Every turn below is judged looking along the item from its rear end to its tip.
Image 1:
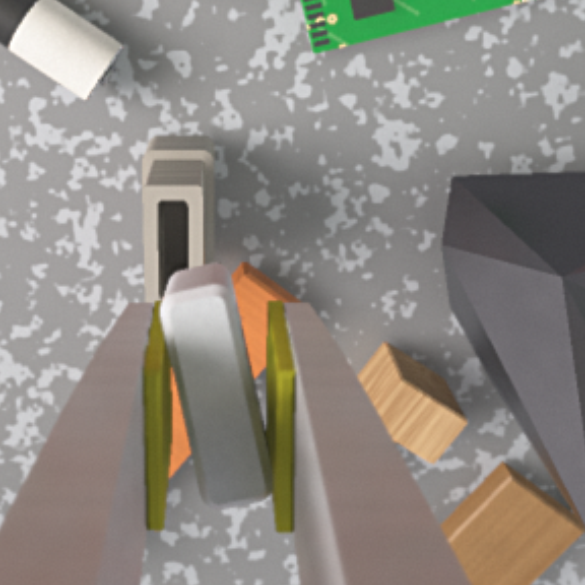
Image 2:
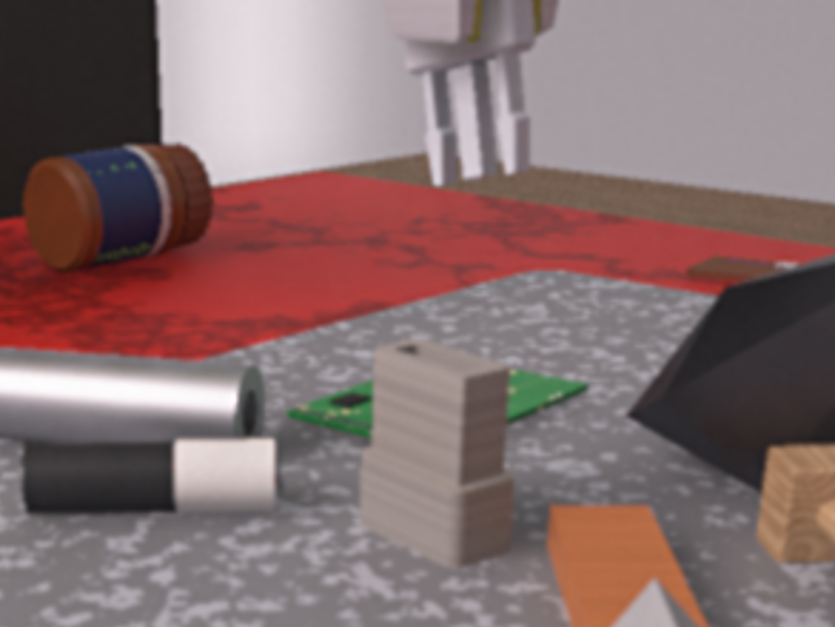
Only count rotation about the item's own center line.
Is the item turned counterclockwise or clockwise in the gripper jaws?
Counterclockwise
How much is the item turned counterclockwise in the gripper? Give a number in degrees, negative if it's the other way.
12
